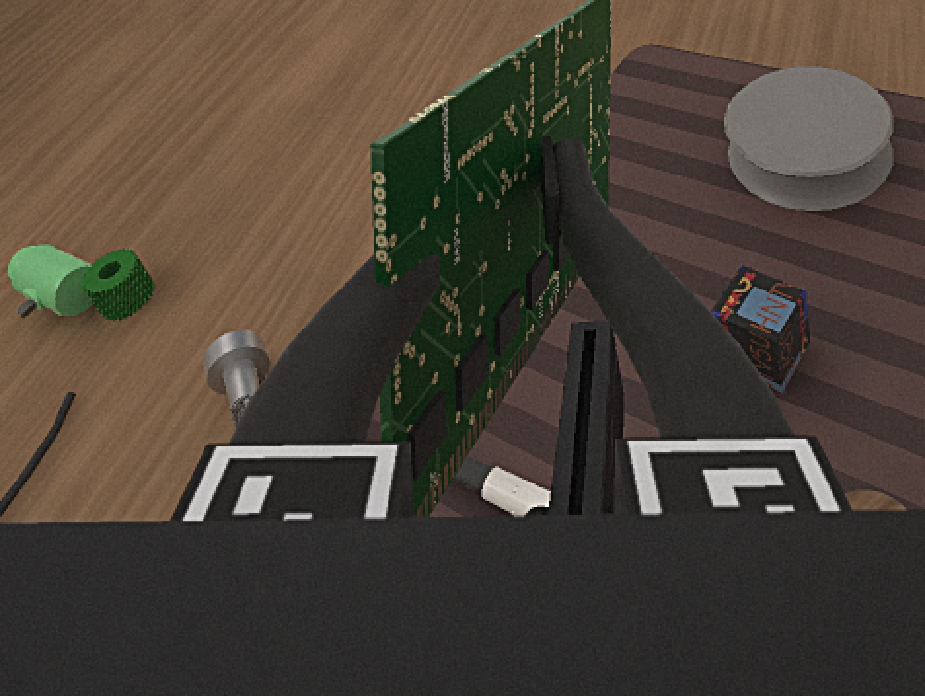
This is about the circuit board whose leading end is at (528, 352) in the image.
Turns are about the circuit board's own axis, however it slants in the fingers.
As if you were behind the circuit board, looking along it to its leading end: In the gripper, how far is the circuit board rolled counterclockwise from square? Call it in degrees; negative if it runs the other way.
-21
